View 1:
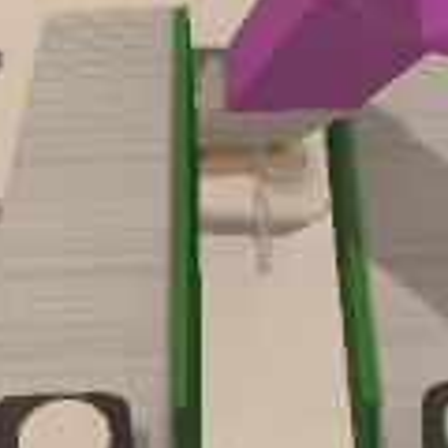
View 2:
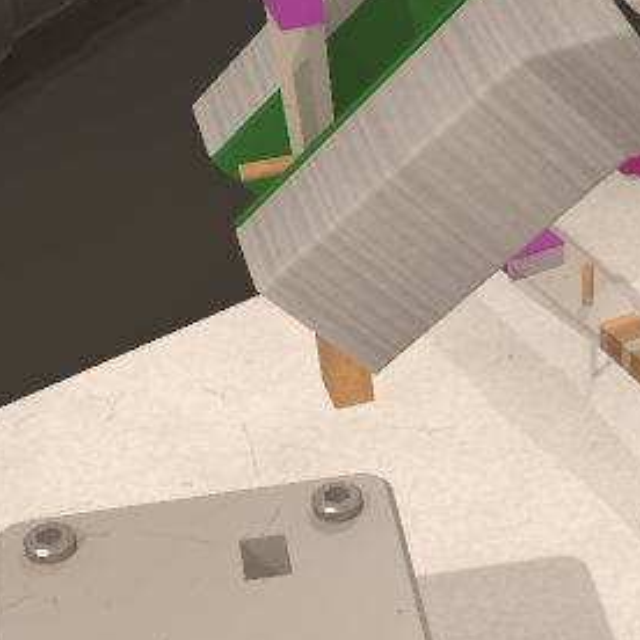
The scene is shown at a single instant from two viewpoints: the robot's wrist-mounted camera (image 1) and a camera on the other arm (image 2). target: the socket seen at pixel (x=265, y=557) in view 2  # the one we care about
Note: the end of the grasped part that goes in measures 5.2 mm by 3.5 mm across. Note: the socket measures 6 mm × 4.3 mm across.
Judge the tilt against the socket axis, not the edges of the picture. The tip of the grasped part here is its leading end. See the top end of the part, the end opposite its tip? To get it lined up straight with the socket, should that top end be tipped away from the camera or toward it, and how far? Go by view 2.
Toward the camera, 4 degrees.

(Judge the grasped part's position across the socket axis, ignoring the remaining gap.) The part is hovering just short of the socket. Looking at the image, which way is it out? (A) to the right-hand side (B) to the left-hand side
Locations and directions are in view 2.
A

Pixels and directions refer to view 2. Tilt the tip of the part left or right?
Left

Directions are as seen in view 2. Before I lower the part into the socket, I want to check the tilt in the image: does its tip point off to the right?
Yes

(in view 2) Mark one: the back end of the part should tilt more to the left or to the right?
right
